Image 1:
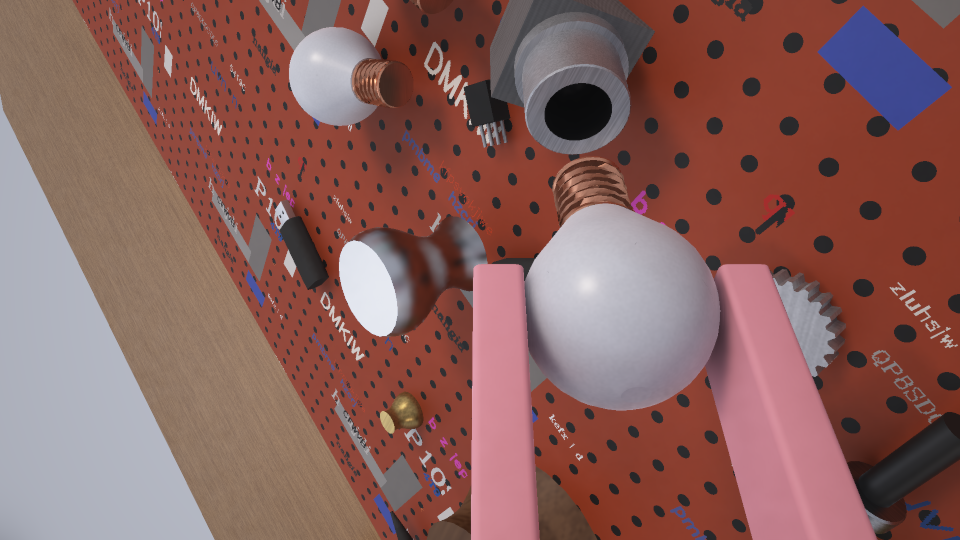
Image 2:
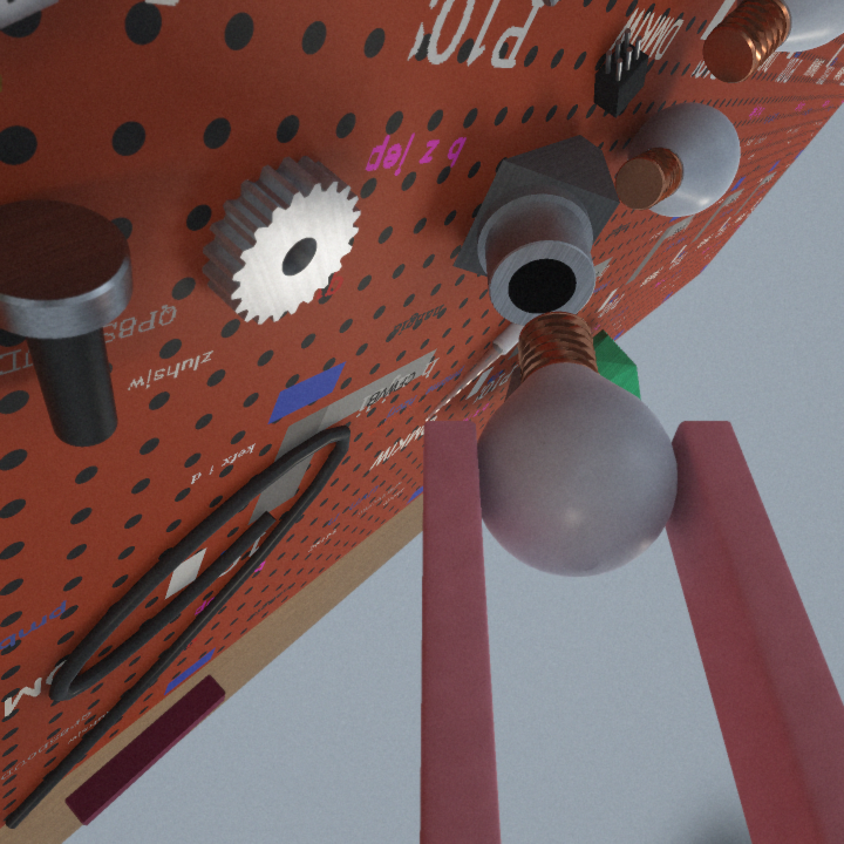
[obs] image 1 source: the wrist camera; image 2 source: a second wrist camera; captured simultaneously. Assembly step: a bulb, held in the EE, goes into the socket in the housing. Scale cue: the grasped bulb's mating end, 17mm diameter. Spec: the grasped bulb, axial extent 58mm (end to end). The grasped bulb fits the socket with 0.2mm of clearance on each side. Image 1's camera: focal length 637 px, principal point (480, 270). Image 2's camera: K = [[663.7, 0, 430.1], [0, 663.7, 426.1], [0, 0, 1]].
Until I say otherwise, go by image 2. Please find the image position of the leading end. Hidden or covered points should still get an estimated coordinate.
(554, 337)
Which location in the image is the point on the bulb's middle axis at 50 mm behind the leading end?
(577, 524)
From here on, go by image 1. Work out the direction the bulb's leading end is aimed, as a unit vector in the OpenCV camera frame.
[-0.04, -0.74, 0.67]
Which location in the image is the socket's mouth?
(578, 112)
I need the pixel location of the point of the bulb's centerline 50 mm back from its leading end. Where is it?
(627, 357)
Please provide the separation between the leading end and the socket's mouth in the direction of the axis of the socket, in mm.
23.3 mm
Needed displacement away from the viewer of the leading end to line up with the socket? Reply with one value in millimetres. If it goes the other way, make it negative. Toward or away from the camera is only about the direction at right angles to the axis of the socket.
-3.5
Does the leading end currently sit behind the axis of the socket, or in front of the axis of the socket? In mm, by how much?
behind, 3.5 mm
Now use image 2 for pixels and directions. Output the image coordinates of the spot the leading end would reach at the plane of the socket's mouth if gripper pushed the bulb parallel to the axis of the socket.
(543, 275)
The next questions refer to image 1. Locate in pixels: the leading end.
(587, 182)
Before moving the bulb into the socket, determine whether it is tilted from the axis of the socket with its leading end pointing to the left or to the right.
left
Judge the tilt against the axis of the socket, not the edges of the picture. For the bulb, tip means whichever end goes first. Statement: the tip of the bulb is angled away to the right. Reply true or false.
false
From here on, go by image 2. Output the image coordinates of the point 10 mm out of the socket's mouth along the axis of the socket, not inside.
(546, 312)
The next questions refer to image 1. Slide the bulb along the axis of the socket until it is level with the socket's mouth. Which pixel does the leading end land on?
(577, 124)
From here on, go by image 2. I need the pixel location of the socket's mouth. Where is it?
(542, 287)
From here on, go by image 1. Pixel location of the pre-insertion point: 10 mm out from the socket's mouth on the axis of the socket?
(582, 136)
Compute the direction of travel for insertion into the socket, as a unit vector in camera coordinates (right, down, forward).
[0.00, -0.74, 0.67]
